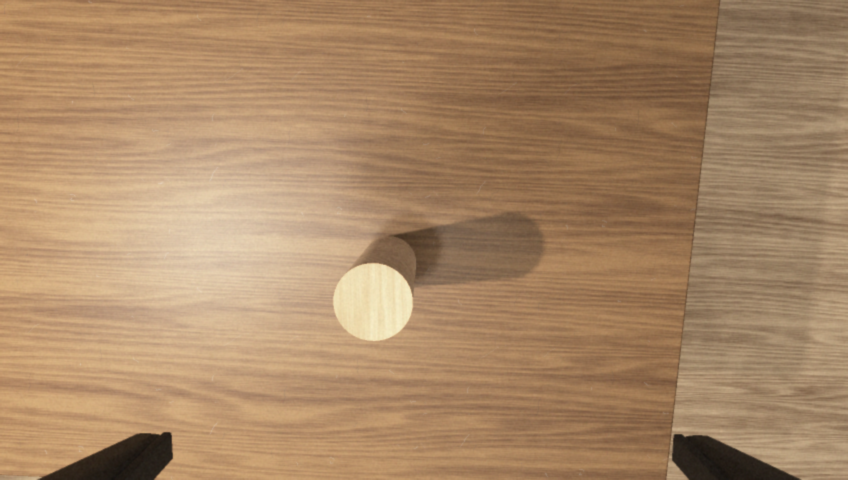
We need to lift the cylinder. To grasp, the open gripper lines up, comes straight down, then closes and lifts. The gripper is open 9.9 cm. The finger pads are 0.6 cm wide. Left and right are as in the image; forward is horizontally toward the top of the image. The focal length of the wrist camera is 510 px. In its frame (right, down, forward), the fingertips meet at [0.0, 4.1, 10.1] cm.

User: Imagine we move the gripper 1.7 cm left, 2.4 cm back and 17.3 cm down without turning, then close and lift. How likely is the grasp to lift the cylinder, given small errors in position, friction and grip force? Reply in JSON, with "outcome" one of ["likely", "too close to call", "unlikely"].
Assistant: {"outcome": "unlikely"}
